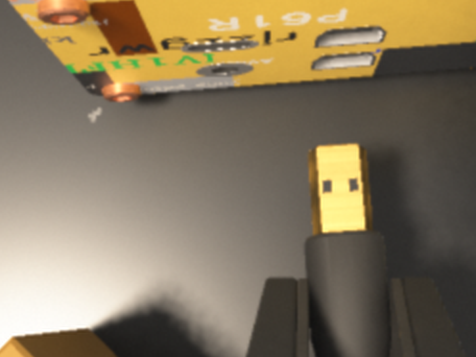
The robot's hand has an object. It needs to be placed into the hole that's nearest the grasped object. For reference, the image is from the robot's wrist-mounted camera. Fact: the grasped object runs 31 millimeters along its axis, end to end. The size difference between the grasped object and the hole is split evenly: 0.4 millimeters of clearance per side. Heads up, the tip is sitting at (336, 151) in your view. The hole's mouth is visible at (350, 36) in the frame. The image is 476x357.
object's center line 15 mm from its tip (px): (345, 259)
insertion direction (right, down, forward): [-0.09, -0.98, 0.18]
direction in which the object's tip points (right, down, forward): [-0.07, -0.96, 0.28]
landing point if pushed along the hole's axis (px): (326, 40)
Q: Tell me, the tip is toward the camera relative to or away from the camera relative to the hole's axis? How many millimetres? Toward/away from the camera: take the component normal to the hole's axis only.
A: 1.1 mm away
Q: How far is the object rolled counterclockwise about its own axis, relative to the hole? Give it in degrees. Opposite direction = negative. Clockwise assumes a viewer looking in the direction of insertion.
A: 2
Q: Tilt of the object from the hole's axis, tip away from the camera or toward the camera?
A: away
